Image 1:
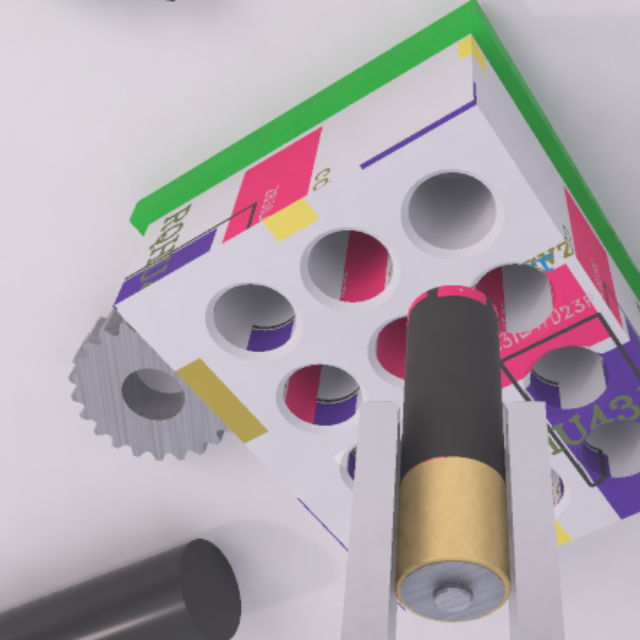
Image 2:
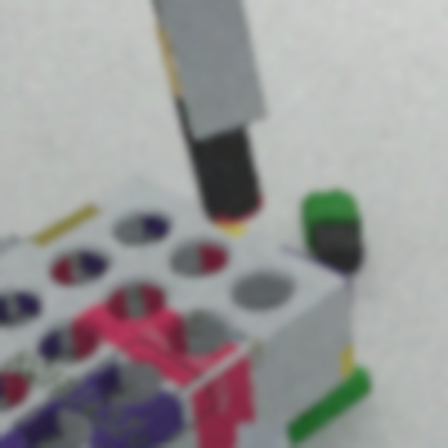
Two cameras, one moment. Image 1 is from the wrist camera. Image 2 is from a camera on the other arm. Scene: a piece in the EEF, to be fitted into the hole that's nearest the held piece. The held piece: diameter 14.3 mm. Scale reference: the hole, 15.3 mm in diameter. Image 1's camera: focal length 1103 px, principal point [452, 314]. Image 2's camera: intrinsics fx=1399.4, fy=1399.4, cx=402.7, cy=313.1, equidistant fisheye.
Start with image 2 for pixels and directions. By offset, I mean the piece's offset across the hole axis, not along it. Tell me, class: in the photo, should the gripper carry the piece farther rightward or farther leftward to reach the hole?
It should carry it farther rightward.
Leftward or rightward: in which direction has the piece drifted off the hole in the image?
Leftward
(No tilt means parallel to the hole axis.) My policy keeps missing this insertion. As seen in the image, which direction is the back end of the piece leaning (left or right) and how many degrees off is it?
Left, 7 degrees
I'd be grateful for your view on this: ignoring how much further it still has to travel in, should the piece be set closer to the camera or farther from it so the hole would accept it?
farther
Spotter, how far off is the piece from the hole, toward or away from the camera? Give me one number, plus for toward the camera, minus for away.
+0.9 mm
